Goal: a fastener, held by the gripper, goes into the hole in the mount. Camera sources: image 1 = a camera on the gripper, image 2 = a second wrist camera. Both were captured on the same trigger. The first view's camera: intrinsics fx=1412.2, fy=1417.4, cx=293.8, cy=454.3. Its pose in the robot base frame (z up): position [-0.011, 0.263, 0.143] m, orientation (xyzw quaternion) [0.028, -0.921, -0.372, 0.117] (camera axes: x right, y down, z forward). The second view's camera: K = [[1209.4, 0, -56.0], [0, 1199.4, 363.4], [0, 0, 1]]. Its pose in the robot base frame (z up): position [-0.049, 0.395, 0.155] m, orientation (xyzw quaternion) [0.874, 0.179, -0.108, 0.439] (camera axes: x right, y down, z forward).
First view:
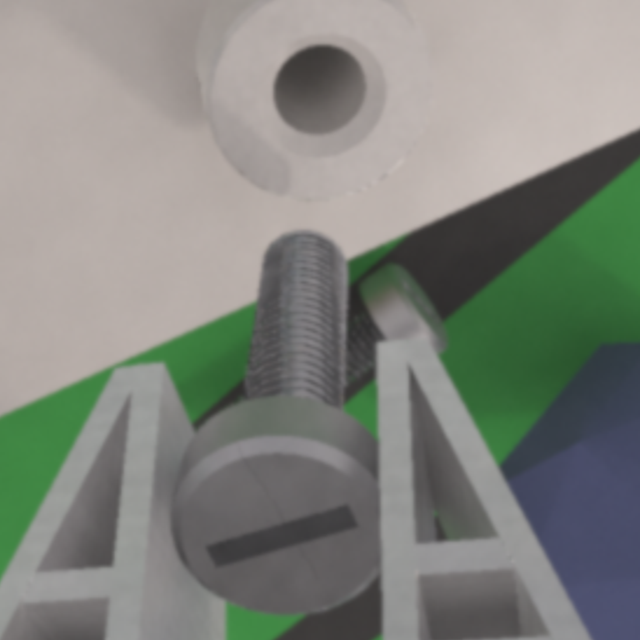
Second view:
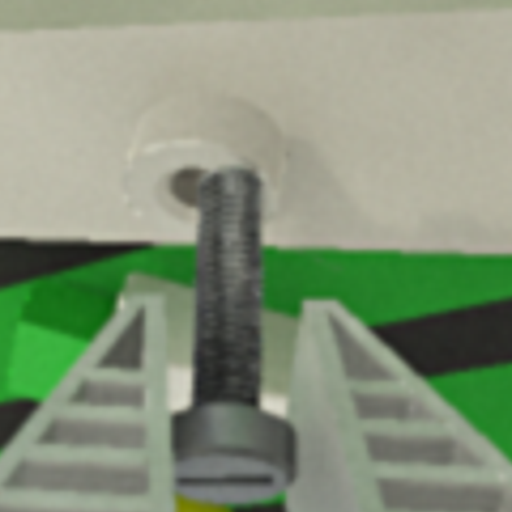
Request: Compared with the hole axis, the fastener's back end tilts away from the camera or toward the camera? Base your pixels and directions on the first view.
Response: toward
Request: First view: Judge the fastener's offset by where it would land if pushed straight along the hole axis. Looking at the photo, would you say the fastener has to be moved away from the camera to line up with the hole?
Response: No
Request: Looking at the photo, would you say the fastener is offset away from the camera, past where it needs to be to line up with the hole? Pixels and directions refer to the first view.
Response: Yes
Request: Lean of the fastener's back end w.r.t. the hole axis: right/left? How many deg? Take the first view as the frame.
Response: 9 degrees left
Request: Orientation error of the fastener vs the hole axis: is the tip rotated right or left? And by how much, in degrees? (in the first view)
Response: 9 degrees right
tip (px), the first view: [304, 267]
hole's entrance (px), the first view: [322, 97]
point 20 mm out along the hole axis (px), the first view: [378, 240]
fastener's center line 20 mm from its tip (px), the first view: [290, 428]
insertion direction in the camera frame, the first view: [-0.14, -0.60, 0.79]
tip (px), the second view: [230, 184]
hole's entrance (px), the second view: [196, 196]
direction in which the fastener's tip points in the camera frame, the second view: [0.12, -0.88, 0.45]
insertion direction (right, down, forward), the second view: [0.30, -0.82, 0.49]
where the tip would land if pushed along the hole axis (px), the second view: [241, 140]
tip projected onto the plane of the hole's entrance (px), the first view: [293, 228]
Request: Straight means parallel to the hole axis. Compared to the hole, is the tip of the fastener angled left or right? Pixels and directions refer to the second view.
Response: Left.
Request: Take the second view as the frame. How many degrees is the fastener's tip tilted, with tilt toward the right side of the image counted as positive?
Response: -10°
